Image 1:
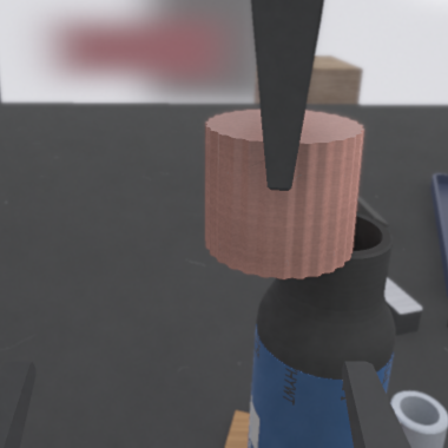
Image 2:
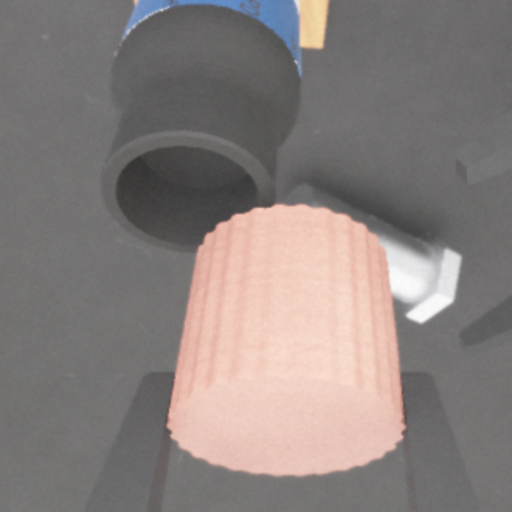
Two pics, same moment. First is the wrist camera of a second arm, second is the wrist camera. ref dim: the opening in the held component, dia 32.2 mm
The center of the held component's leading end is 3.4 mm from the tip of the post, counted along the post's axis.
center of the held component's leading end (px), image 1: [277, 242]
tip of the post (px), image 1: [335, 229]
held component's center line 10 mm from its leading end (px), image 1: [279, 204]
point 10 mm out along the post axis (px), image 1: [339, 196]
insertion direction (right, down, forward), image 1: [-0.03, 0.94, 0.33]
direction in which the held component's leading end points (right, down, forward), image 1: [-0.01, 0.95, 0.30]
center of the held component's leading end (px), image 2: [292, 268]
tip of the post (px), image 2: [188, 199]
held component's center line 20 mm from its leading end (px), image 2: [288, 368]
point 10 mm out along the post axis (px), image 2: [180, 244]
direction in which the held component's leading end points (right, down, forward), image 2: [0.00, -0.67, 0.74]
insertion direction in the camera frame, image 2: [-0.03, -0.65, 0.76]
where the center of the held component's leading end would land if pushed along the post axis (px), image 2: [292, 253]
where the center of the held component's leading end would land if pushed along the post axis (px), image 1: [276, 254]
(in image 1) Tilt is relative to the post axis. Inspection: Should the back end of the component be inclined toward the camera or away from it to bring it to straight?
The back end should be inclined 2° toward the camera.
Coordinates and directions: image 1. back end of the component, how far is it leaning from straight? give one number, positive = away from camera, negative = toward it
+2°
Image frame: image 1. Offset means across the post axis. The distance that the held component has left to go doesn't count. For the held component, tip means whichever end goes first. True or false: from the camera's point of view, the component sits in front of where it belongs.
True
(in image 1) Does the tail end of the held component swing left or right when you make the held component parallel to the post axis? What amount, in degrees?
2° right
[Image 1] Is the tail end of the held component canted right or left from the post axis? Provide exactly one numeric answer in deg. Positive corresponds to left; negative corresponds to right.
+2
